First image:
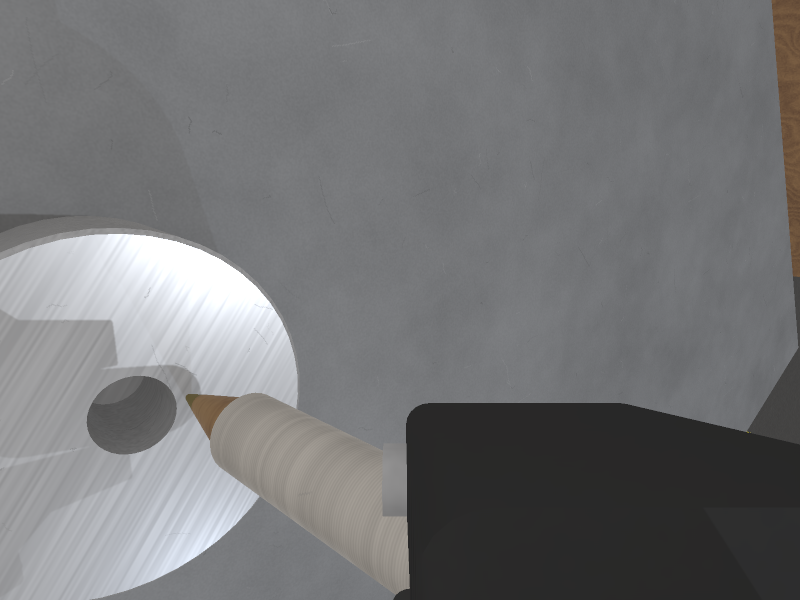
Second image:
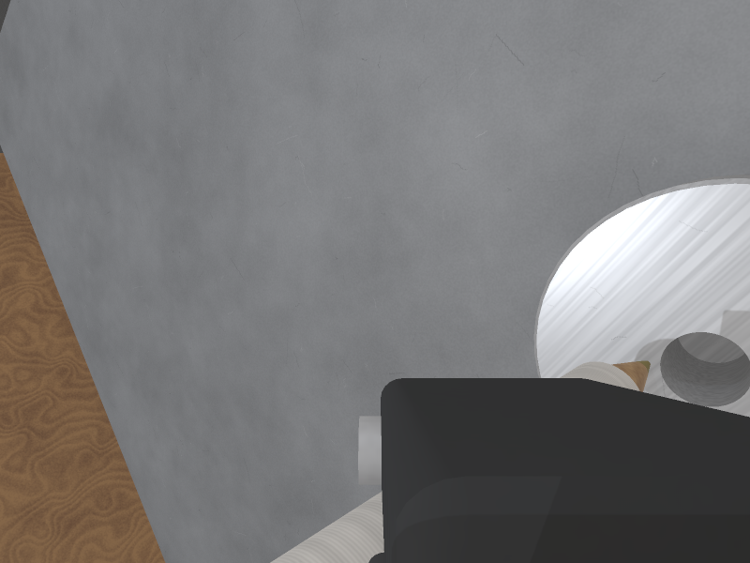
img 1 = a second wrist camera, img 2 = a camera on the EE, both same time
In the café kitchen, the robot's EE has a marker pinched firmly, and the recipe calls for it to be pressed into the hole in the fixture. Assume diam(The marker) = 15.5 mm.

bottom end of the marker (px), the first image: (188, 397)
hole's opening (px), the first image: (133, 415)
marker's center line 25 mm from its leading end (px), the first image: (248, 432)
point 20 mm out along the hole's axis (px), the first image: (156, 454)
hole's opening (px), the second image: (704, 369)
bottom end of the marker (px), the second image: (646, 363)
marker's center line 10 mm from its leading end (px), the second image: (630, 376)
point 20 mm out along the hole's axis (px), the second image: (695, 403)
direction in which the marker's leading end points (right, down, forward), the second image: [0.72, -0.17, 0.67]
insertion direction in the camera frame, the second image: [0.59, -0.18, 0.78]
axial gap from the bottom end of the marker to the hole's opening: 0 mm
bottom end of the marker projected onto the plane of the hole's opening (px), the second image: (647, 363)
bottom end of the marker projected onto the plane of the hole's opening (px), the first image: (188, 396)
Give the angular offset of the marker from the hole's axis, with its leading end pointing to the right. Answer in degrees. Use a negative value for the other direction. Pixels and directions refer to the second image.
9
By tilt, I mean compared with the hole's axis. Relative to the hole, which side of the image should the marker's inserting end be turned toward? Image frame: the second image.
Left
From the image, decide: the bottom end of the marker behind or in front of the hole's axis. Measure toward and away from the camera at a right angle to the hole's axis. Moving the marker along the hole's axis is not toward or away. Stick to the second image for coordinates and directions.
behind
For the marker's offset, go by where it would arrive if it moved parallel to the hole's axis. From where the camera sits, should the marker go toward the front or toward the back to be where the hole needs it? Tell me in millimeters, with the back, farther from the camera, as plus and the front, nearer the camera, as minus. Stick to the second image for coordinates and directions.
-3 mm
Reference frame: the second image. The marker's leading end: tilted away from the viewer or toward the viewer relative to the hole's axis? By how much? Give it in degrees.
3 deg toward
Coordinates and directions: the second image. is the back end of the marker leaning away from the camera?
yes
